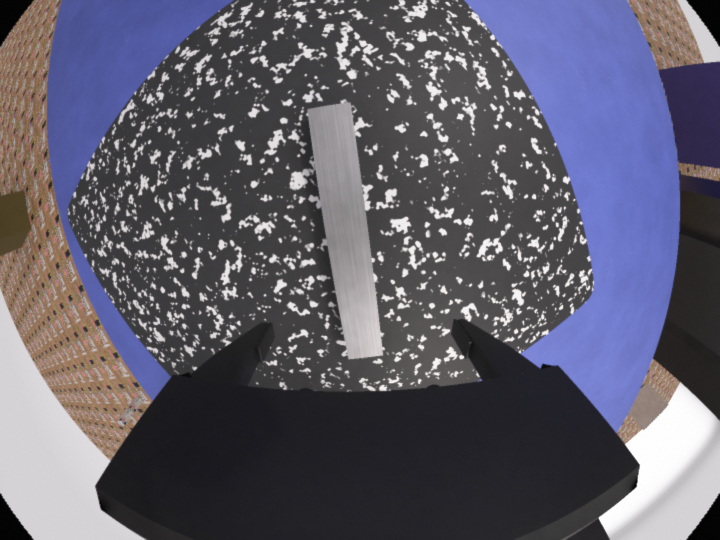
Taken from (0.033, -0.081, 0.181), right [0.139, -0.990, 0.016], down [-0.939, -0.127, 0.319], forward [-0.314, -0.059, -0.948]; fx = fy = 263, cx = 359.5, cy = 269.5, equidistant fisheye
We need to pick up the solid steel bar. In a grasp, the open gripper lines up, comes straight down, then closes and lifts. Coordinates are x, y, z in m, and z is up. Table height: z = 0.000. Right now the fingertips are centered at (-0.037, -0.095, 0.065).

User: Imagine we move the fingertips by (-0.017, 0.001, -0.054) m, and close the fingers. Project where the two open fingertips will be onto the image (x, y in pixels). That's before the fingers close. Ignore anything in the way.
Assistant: (292, 311) and (421, 309)

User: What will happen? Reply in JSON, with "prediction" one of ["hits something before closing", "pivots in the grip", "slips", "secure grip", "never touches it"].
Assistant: {"prediction": "pivots in the grip"}

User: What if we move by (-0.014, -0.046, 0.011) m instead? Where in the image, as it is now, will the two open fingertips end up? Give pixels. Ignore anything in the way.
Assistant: (356, 375) and (518, 360)

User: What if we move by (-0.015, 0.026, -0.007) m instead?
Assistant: (237, 338) and (398, 340)

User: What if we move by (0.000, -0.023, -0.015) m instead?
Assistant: (318, 322) and (477, 316)

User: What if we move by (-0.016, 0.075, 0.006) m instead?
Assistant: (162, 333) and (307, 344)

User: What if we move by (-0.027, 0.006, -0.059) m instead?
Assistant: (286, 318) and (410, 317)

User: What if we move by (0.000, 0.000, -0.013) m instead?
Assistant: (279, 318) and (445, 315)

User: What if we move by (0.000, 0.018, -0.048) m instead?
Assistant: (268, 290) and (405, 288)

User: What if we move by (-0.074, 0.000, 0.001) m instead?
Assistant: (278, 419) and (418, 419)
